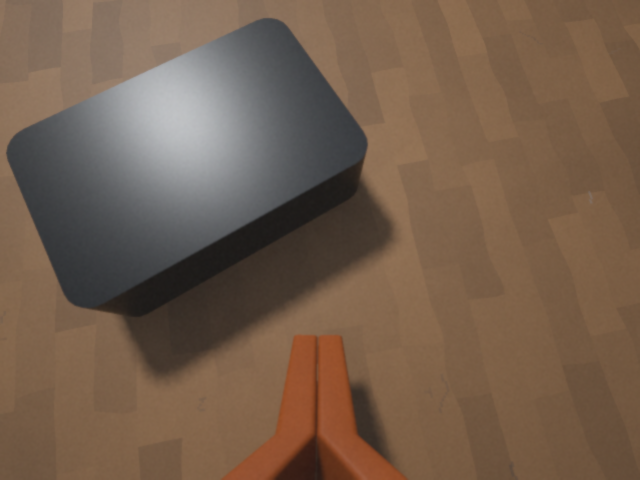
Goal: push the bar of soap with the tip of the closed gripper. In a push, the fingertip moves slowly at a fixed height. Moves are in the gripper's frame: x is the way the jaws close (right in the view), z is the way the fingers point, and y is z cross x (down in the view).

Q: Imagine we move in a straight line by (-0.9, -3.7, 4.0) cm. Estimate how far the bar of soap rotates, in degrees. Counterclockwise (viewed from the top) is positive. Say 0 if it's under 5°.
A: 21

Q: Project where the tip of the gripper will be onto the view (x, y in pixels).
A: (289, 179)

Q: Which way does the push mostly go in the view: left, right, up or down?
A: up

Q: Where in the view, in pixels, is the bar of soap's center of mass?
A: (202, 167)

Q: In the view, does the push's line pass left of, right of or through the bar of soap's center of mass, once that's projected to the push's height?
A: Right of it
